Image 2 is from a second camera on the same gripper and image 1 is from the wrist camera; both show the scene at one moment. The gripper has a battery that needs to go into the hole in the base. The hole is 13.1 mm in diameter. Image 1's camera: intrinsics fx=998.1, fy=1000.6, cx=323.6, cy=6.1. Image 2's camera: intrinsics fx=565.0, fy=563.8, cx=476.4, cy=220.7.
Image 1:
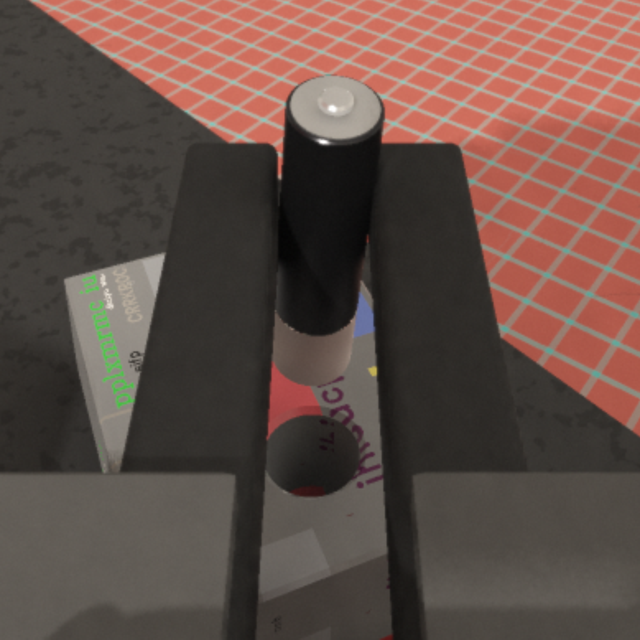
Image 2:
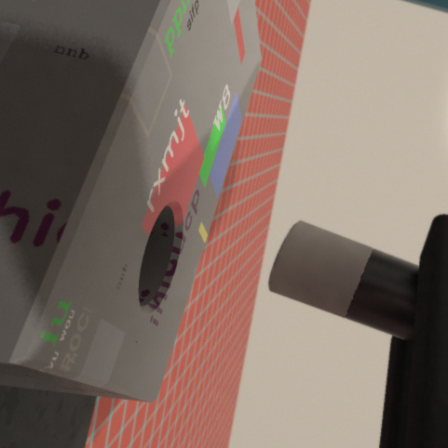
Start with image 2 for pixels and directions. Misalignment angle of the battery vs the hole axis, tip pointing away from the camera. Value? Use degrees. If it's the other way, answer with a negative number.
3.5
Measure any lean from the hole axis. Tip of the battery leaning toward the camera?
No
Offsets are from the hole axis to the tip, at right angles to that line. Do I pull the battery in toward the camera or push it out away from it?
Pull it in toward the camera, 2 mm.
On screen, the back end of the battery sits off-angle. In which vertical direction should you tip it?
Up
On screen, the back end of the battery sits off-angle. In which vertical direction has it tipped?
Down
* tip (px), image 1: [310, 351]
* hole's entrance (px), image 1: [311, 449]
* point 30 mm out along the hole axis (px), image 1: [310, 278]
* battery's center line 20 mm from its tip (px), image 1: [320, 253]
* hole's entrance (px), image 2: [162, 256]
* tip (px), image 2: [283, 254]
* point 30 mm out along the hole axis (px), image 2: [394, 295]
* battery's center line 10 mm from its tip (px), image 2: [352, 280]
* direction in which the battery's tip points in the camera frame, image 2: [-0.92, -0.37, -0.13]
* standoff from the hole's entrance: 14 mm
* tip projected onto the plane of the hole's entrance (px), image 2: [173, 235]
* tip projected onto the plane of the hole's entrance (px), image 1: [311, 427]
